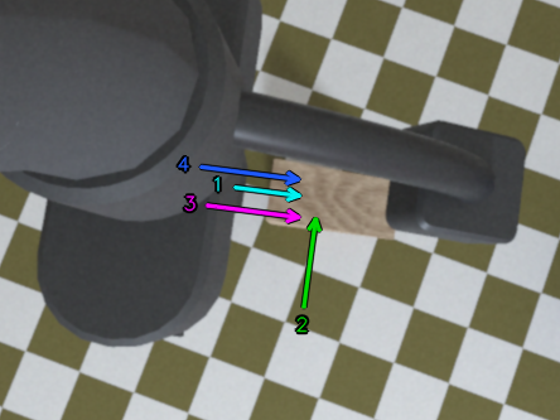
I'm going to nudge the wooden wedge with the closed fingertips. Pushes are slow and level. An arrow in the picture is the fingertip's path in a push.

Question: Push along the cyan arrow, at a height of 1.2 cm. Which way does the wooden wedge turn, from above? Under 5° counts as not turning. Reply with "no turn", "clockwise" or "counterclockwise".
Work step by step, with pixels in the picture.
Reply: The push goes from (235, 187) to (298, 195).
In the picture, it goes mostly right.
The center of mass is at (319, 199).
The push's line passes through the center of mass.
Pushing right, through the center of mass, slides it with almost no turn.
Answer: no turn
